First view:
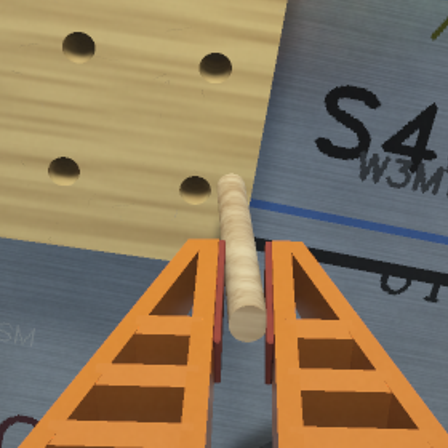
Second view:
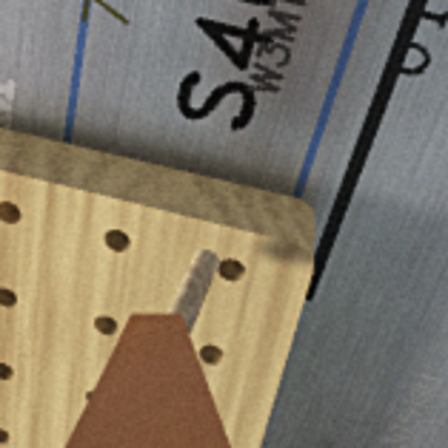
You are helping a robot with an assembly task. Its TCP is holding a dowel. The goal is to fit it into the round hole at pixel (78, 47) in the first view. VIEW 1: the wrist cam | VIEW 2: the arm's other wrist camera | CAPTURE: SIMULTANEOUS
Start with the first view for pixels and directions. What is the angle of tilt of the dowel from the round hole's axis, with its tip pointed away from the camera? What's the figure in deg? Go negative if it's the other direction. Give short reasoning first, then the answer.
Tip at (230, 187)
30 mm back along its center line: (242, 277)
If it were straight, that would be at (230, 294)
The difference has a component of 18.3 px toward the camera
At about 6.15 px/mm, that's 18.3 / 6.15 = 3.0 mm
Its back end leans asin(3.0 / 30) = 6° that way, so its tip points away from the camera
Final answer: 6

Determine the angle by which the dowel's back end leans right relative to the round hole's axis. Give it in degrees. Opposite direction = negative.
2

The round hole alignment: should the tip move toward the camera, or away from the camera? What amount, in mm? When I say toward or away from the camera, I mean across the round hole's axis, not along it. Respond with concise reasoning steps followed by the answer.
The first view: tip at (230, 187), round hole at (78, 47)
The second view: tip at (207, 260), round hole at (106, 325)
Let g be the gap along the axis, d the offset away from the first view's camera, and s the offset to the right in the first view
s ≈ 32.6 mm
In the first view it looks 8.8 mm out along the axis: 0.38 g + 0.88 d - 0.28 s = 8.8
In the second view it looks -19.0 mm out along the axis: 0.73 g - 0.08 d - 0.68 s = -19.0
Solving: g = 6.3 mm, d = 17.7 mm
Final answer: 17.7 mm toward

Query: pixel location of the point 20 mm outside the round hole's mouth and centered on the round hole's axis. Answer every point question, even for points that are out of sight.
(53, 90)

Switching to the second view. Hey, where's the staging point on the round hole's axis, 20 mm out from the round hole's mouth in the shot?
(77, 394)

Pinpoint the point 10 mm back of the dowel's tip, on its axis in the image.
(193, 290)

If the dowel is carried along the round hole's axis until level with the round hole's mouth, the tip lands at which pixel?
(211, 241)

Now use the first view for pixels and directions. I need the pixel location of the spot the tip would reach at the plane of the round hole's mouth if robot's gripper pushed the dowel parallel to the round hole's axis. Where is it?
(231, 170)

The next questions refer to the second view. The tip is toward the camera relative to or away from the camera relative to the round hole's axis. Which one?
Toward

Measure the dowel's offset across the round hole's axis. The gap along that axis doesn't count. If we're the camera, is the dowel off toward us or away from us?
toward us
